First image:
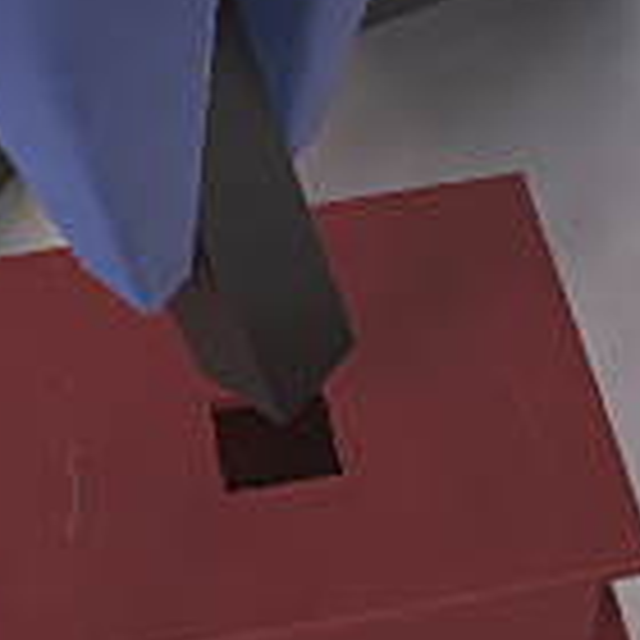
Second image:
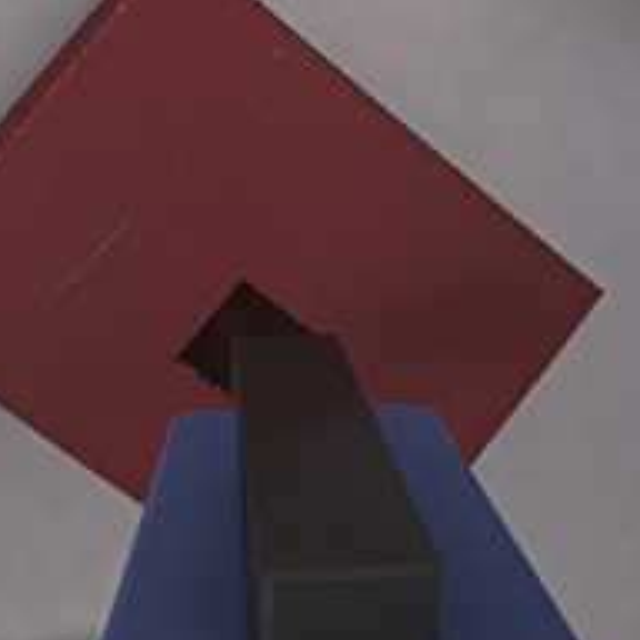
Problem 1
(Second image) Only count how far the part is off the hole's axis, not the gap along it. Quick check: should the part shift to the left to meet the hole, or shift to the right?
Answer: It should shift to the left.
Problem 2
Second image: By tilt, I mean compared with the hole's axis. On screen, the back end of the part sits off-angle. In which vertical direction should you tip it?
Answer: Down
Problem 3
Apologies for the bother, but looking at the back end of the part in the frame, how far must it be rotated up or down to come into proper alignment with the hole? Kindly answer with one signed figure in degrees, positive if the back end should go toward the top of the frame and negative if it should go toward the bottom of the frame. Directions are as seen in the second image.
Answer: -2.0°
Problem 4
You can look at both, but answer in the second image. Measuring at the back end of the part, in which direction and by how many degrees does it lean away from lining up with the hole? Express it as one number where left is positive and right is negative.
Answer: +10.9°
